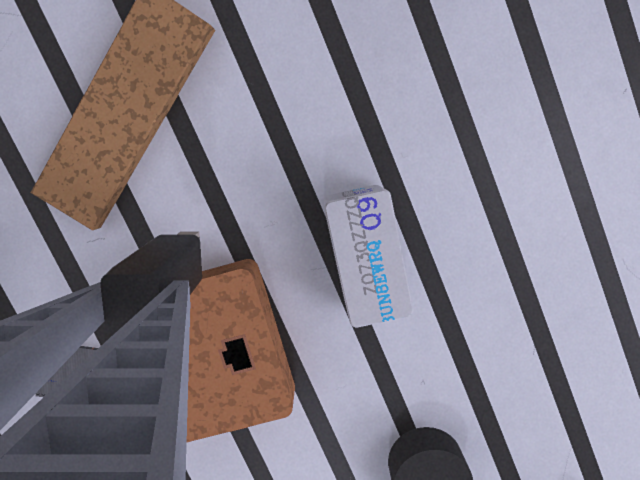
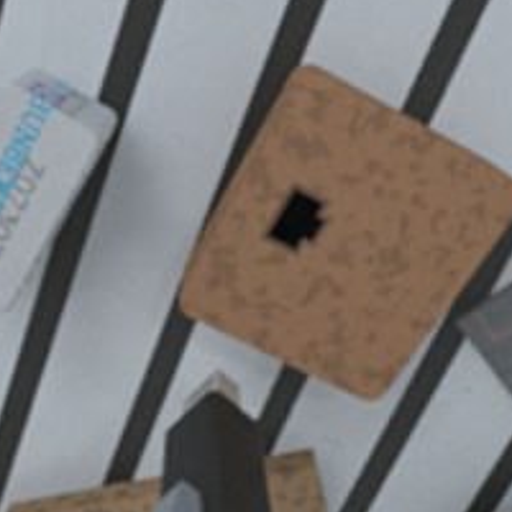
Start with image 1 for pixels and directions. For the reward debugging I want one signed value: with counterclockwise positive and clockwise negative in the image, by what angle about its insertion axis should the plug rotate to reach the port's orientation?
15°
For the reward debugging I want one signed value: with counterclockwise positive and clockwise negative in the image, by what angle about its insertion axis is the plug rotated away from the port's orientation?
-15°
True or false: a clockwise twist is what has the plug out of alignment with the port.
True
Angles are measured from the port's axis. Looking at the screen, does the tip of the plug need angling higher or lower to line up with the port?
Lower
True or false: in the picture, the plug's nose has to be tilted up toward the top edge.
False
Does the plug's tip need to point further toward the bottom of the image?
Yes
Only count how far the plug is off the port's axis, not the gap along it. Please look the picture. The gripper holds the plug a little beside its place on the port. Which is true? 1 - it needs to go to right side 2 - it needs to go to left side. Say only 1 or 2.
1
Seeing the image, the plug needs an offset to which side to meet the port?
The right
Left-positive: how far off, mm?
14.7 mm
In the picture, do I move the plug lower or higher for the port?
Move it lower in the picture.
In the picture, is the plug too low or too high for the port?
It's too high in the picture.
